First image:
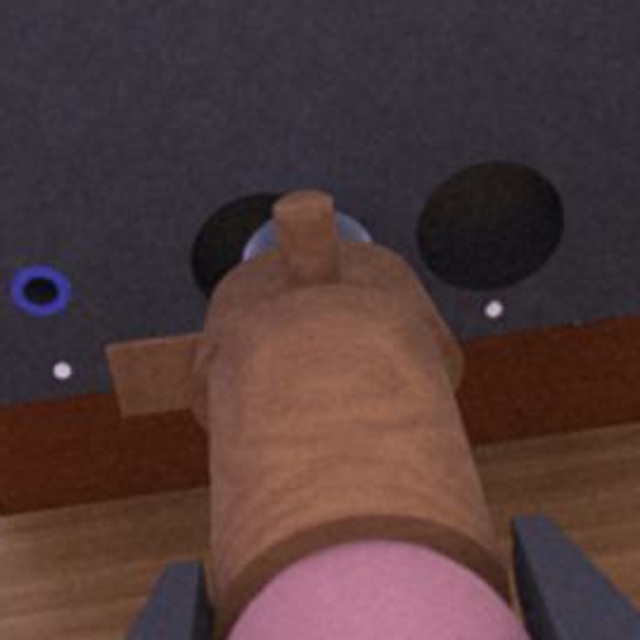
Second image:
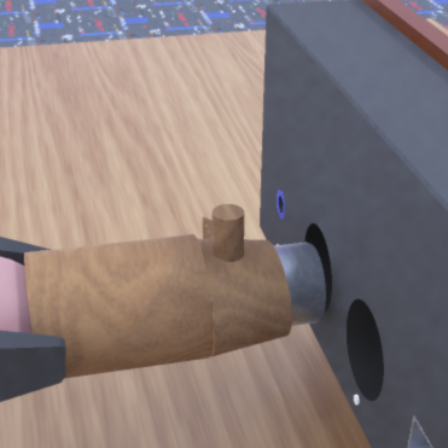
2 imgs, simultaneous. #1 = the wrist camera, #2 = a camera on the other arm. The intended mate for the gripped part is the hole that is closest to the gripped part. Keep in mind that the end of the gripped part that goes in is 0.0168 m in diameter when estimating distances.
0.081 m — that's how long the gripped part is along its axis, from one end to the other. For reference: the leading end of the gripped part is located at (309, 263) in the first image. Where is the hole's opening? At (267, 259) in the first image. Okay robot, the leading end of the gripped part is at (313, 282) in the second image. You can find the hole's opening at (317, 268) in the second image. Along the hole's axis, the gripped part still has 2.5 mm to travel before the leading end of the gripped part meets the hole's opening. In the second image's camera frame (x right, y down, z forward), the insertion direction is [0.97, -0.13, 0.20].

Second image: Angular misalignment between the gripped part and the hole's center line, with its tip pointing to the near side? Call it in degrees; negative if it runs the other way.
0.0
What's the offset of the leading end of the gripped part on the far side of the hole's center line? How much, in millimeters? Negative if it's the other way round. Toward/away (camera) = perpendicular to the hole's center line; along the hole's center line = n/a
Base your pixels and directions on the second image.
-4
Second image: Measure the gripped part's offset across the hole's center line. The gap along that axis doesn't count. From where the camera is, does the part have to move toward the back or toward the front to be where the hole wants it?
back
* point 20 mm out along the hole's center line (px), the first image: (277, 354)
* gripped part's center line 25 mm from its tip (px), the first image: (328, 388)
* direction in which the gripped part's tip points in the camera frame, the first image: [-0.11, -0.51, 0.85]
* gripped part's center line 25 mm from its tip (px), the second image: (195, 297)
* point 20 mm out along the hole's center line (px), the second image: (225, 279)
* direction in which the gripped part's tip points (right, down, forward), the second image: [0.97, -0.13, 0.20]
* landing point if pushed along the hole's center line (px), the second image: (324, 280)
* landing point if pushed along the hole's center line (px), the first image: (307, 253)
